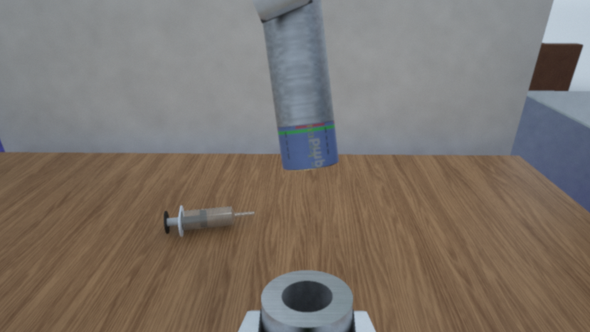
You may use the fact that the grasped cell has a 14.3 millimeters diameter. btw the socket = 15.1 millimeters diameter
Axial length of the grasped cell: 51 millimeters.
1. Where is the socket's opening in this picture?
(307, 295)
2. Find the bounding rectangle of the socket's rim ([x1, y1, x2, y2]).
[281, 280, 332, 312]
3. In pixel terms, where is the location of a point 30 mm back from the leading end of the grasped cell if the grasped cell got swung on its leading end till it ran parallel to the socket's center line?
(311, 38)
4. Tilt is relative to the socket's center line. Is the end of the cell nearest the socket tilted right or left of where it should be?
right
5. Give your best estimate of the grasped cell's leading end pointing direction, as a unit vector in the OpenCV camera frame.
[0.12, 0.97, 0.19]
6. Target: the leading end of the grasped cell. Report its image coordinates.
(310, 165)
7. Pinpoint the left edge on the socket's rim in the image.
(281, 295)
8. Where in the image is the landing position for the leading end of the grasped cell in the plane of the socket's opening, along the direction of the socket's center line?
(309, 298)
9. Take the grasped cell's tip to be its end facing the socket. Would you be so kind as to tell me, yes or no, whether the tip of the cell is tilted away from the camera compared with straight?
No
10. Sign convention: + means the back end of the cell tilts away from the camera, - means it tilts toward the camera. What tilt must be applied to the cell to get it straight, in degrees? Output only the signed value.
-9
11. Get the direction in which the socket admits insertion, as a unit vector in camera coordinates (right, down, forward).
[-0.01, 0.94, 0.34]
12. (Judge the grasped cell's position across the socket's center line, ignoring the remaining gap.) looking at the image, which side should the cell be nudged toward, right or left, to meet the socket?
left
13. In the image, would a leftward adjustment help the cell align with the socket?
Yes
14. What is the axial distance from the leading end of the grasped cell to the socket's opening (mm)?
40 mm
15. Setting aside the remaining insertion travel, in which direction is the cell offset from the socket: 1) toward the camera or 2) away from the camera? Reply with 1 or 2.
1
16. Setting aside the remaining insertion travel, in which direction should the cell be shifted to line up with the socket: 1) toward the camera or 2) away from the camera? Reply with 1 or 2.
2
